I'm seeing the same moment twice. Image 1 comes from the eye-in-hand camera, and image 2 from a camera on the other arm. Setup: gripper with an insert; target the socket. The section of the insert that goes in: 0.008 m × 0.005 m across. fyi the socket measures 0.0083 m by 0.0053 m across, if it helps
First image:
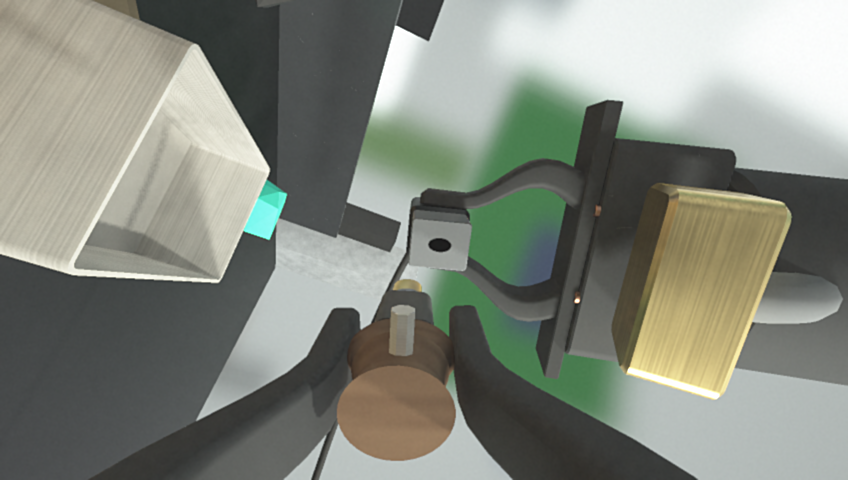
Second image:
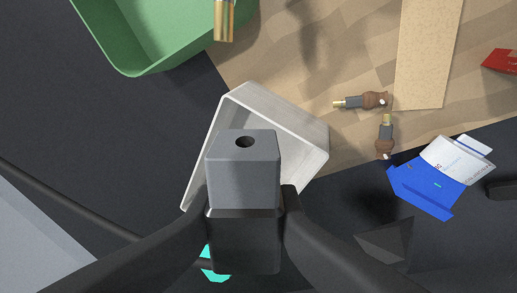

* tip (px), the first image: [407, 286]
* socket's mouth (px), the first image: [439, 245]
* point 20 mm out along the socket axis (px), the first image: [443, 264]
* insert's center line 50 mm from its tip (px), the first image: [397, 399]
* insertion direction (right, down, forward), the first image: [-0.01, -0.26, 0.96]
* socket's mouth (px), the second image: [245, 141]
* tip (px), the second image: [223, 41]
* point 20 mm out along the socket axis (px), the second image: [242, 62]
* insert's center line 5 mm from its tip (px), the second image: [223, 20]
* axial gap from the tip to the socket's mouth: 25.0 mm
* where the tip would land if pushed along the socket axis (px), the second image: [228, 129]
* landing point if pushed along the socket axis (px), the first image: [410, 258]

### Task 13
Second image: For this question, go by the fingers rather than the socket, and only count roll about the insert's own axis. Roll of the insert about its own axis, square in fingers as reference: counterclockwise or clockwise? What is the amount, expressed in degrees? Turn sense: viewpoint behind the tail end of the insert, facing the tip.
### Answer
clockwise, 4°

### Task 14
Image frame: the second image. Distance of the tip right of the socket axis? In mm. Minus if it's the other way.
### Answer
-4.6

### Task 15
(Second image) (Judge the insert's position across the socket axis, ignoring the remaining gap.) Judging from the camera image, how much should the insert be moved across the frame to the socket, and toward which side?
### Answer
4.6 mm toward the right

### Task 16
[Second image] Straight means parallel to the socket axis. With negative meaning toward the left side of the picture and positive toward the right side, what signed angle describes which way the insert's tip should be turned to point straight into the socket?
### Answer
+5°

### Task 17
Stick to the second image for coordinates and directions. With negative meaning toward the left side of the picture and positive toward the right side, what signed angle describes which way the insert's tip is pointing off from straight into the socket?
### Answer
-5°

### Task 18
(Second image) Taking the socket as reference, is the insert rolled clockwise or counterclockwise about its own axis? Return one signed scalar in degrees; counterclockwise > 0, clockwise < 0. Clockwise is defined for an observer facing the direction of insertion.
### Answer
2

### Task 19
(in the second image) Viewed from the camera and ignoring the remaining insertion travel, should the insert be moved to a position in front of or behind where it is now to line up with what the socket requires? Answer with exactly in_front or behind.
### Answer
in_front

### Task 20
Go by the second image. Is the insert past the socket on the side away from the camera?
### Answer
Yes
